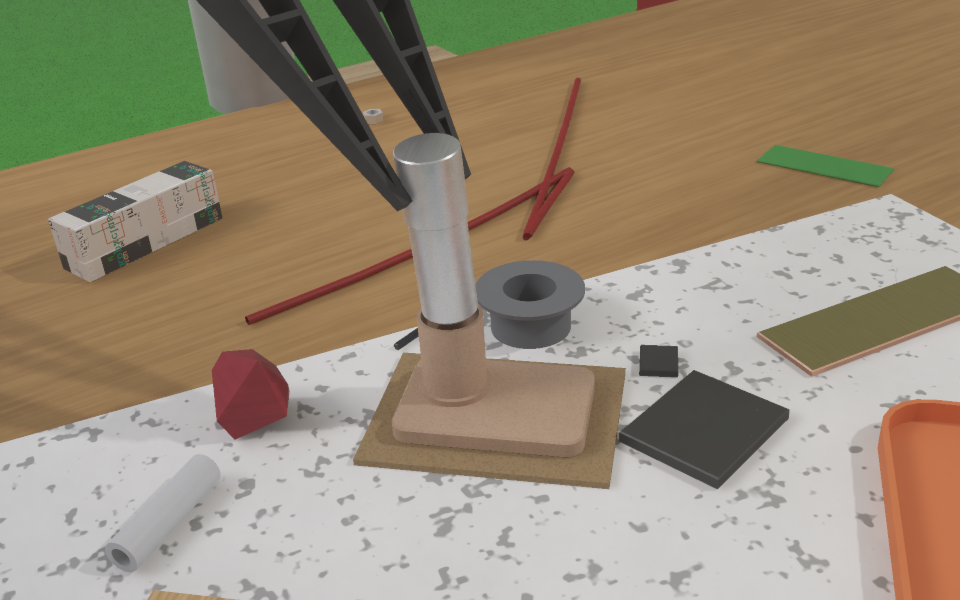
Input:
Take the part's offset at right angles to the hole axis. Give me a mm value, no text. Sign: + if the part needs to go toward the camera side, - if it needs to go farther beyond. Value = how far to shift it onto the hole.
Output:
-4.6
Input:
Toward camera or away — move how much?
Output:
4.6 mm away from the camera.
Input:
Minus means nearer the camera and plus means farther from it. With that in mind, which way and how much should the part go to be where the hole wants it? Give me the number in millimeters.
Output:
+4.6 mm
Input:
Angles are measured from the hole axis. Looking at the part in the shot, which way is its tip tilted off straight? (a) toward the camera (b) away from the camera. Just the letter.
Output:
b
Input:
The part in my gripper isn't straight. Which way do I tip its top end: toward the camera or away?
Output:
Away from the camera.
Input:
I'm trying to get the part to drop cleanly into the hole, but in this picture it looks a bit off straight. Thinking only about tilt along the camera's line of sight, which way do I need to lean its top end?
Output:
Away from the camera
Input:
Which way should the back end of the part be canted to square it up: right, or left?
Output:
It should be canted right.
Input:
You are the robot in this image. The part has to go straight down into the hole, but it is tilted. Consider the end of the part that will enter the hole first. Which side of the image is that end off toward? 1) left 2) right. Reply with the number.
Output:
2
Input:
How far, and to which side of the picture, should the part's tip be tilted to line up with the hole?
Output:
3.0° to the left
